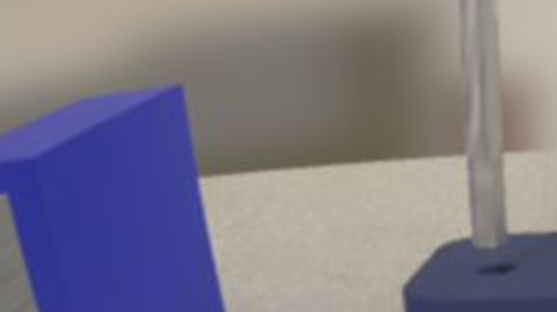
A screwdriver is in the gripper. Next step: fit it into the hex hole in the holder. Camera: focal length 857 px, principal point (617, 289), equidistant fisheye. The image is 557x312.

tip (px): (490, 245)
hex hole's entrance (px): (495, 268)
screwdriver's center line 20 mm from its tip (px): (480, 62)
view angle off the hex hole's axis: 76.2 deg
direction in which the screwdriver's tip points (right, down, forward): [0.02, 0.95, 0.32]
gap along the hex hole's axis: 3.1 mm
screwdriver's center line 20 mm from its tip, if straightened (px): (478, 62)
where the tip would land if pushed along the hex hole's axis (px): (492, 273)
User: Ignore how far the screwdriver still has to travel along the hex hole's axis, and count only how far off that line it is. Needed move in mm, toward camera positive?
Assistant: -2.0 mm
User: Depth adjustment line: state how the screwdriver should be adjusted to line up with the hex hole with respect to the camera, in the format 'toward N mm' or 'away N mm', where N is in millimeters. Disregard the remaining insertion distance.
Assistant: away 2.0 mm
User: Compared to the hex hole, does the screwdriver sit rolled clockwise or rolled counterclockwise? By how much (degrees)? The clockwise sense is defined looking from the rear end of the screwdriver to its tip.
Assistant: Hard to tell from this view: probably between 6.0 deg clockwise and 23.0 deg counterclockwise. A closer look or another angle would help.
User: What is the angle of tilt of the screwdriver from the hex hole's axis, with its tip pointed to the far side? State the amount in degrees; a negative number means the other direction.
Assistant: 3.1
